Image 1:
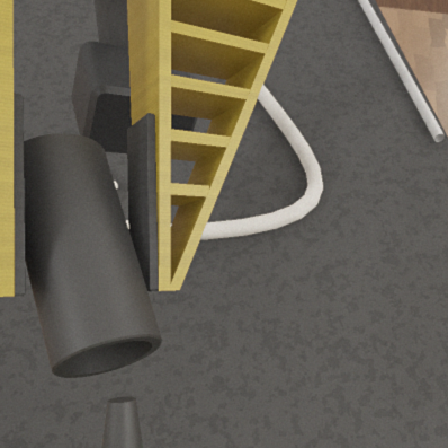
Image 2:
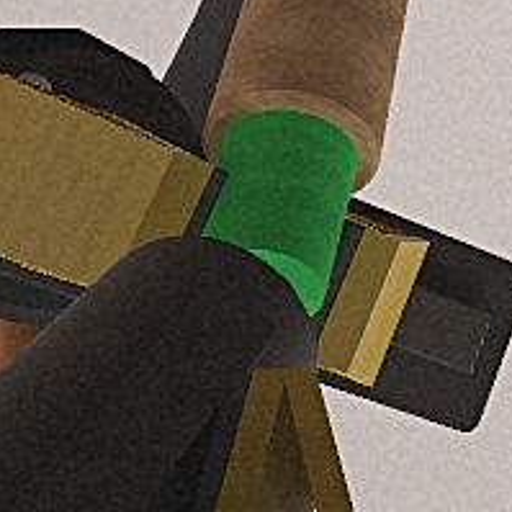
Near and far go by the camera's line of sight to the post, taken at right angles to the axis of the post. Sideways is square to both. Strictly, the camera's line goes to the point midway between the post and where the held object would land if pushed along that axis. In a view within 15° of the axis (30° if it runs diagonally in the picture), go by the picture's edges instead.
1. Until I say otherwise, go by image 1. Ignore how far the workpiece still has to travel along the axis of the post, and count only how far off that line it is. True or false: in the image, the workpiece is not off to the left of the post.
False

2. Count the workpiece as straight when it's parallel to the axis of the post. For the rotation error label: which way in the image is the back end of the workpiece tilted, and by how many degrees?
Left, 13.4°

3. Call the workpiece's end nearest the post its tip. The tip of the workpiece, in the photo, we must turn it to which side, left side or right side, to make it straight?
left

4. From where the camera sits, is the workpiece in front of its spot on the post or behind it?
behind

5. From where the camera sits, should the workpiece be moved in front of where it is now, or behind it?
in front

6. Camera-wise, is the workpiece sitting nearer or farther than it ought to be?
farther

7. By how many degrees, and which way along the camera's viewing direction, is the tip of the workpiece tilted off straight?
25.1° toward the camera

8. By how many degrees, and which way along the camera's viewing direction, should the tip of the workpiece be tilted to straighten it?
25.1° away from the camera

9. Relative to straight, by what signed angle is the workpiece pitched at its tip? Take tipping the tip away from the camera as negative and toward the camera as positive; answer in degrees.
+25.1°
